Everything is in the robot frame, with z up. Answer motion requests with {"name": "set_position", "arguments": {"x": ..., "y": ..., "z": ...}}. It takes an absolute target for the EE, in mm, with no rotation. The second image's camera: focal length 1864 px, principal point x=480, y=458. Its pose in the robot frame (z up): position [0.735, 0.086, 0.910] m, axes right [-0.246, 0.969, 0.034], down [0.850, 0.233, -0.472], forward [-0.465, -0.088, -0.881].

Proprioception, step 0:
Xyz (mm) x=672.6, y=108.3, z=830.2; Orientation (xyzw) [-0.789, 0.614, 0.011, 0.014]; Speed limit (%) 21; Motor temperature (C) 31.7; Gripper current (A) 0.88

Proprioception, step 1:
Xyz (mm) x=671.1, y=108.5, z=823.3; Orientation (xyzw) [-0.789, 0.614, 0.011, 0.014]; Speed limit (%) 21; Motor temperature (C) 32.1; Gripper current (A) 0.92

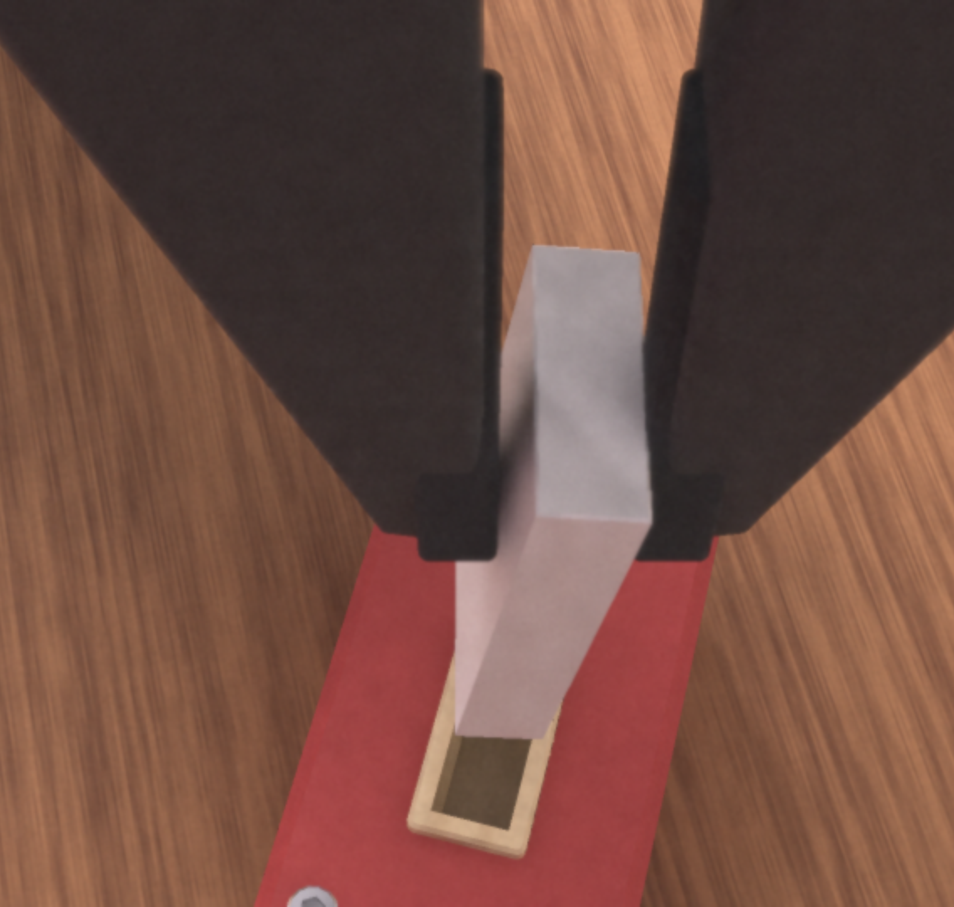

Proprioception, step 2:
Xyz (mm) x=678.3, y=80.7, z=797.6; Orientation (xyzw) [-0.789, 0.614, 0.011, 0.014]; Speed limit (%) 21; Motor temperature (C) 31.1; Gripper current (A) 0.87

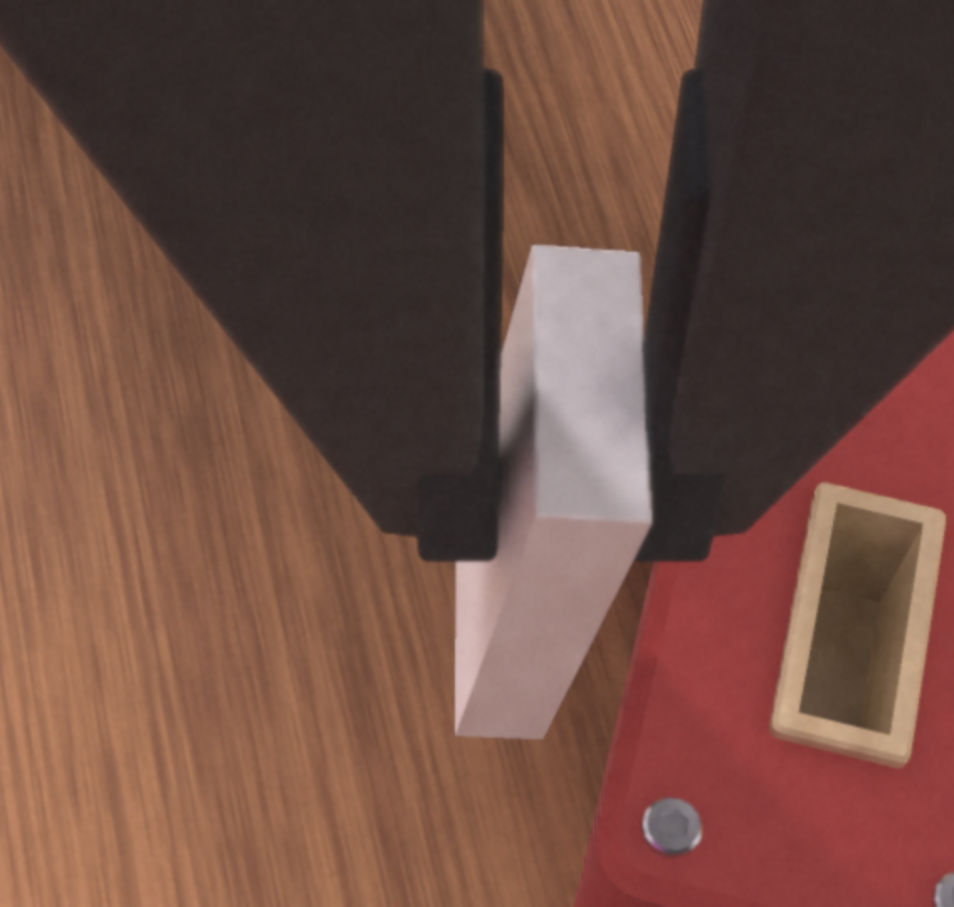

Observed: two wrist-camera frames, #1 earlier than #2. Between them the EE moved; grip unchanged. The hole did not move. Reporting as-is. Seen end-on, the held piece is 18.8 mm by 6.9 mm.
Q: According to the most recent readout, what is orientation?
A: [-0.789, 0.614, 0.011, 0.014]

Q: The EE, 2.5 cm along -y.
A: {"name": "set_position", "arguments": {"x": 678.3, "y": 55.7, "z": 797.6}}

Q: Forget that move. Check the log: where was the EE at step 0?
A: x=672.6, y=108.3, z=830.2

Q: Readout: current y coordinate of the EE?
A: 80.7 mm
